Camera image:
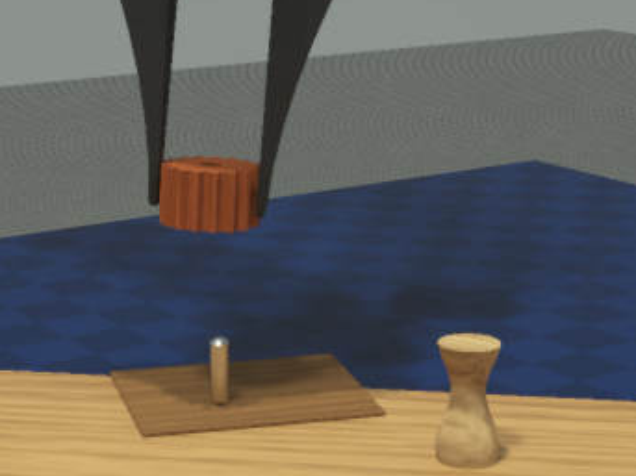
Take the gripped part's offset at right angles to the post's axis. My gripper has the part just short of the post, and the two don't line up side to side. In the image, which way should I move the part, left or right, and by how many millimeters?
Right, 3.1 mm
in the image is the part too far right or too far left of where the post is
too far left
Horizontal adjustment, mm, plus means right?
3.1 mm
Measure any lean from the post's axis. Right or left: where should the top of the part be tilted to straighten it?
left
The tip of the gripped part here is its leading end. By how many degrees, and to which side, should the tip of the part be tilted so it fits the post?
3° to the right
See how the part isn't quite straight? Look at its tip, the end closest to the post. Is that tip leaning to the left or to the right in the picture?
Left
